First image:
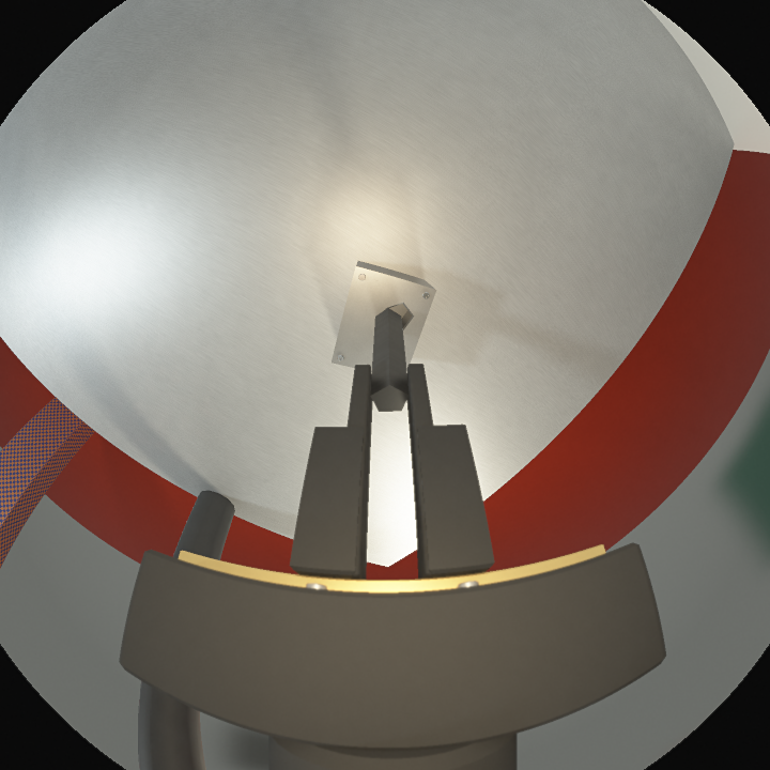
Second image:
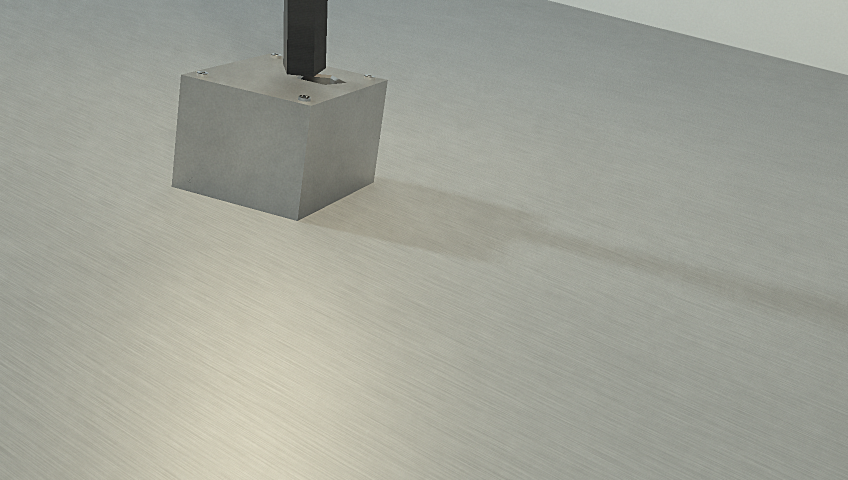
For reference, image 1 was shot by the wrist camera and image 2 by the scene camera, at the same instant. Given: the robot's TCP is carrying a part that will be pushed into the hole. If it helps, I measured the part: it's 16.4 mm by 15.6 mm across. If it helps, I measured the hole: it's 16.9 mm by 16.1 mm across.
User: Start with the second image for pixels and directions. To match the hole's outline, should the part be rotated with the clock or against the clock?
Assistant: with
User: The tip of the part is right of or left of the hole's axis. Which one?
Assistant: left
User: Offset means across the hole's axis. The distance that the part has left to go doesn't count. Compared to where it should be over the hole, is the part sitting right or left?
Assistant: left
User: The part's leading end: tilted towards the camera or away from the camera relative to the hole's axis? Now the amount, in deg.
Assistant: away, 10°
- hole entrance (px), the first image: (398, 316)
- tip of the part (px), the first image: (388, 319)
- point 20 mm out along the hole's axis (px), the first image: (402, 326)
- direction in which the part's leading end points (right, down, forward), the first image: [0.00, -0.65, 0.76]
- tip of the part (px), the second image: (303, 68)
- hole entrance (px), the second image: (320, 78)
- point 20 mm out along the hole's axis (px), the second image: (326, 26)
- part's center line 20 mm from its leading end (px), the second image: (304, 18)
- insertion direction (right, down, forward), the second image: [-0.14, 0.94, 0.32]
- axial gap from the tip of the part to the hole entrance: 0.0030 m
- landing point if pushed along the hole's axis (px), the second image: (302, 76)
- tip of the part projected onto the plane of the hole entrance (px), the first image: (388, 318)
